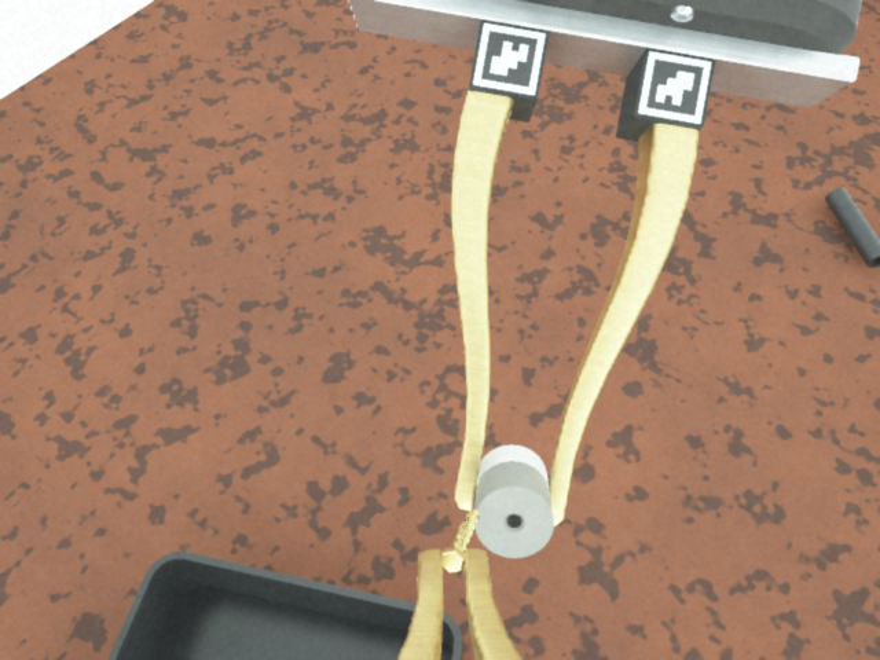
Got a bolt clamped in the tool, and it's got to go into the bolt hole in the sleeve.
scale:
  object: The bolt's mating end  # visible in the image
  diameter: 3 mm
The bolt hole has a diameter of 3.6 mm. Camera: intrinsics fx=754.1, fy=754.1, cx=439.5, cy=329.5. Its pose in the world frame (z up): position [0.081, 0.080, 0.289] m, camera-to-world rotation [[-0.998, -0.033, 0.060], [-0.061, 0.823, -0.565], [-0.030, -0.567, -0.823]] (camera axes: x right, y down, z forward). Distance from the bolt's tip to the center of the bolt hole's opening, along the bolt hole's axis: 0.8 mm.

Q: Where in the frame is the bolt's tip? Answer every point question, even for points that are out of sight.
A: [473, 514]

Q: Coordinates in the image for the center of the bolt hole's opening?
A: [514, 522]

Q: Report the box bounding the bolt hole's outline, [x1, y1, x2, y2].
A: [506, 515, 521, 529]

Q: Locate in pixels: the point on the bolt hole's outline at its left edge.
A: [506, 522]

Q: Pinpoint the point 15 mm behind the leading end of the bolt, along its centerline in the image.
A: [458, 548]

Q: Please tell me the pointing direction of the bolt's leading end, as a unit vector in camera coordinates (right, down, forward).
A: [0.26, -0.25, 0.93]

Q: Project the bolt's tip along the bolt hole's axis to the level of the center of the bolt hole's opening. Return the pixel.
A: [473, 512]

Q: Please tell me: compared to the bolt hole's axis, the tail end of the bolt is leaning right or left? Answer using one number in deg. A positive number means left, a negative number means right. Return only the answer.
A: +11.1

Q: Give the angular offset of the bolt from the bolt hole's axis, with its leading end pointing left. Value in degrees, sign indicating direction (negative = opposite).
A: -11.1

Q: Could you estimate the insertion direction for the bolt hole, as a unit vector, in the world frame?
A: [0.00, -0.76, -0.65]

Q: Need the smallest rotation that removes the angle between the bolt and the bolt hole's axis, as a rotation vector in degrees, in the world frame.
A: [0, -7, 8]

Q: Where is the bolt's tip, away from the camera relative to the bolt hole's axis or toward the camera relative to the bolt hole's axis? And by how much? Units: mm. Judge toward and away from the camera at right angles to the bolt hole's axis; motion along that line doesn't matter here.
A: 2.4 mm toward

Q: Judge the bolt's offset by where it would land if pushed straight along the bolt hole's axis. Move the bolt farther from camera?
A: Yes

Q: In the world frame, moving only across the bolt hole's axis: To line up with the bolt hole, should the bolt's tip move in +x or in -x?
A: -x
